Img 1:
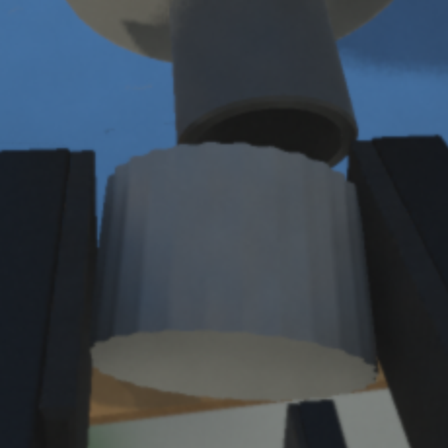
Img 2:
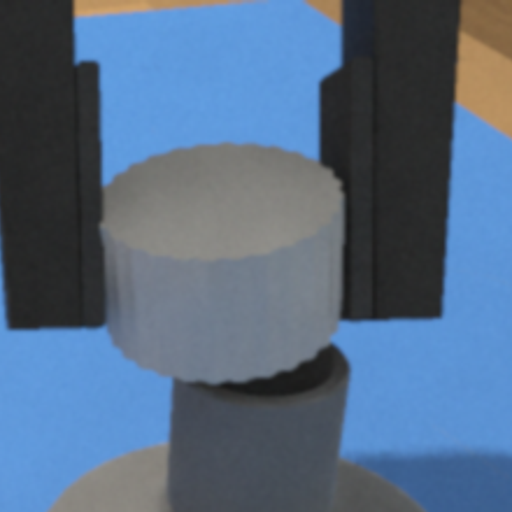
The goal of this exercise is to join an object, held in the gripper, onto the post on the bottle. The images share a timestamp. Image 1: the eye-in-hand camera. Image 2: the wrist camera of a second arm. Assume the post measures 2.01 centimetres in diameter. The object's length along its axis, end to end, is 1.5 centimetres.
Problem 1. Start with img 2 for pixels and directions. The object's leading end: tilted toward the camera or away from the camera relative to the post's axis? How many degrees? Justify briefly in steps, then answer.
If it were straight, the object would be seen about 63° from end-on
It's seen about 58° from end-on
Its tail end leans 63 - 58 = 5° toward the camera, so its leading end points away from the camera
Answer: 5° away

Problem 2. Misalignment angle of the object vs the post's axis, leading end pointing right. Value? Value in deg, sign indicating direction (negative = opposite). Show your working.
Leading end at (222, 316)
10 mm back along its center line: (219, 236)
If it were straight, that would be at (229, 232)
The difference has a component of 9.2 px left
At about 9.38 px/mm, that's 9.2 / 9.38 = 1.0 mm
Its tail end leans asin(1.0 / 10) = 6° that way, so its leading end points right
Answer: 6

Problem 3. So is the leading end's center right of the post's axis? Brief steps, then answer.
Leading end at (222, 316), post at (262, 360)
Gap along the axis ≈ 5.4 mm
Pushed straight on, it lands at (219, 359)
Its miss has a component of 42.3 px left
Scale that way ≈ 8.87 px/mm
Offset = 42.3 / 8.87 = 4.8 mm
Answer: No

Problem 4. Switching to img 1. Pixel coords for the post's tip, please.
(268, 147)

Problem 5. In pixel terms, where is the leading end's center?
(230, 197)

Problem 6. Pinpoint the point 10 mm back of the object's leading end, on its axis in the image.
(229, 310)

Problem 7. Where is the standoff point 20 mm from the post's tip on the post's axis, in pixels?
(301, 367)

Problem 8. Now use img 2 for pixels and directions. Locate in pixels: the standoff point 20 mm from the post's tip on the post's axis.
(277, 192)

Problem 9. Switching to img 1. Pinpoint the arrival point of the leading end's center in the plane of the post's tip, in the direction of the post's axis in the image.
(225, 147)

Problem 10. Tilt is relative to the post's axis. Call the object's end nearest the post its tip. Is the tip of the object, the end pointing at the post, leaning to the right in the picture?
Yes

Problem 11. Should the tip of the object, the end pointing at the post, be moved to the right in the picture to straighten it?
No
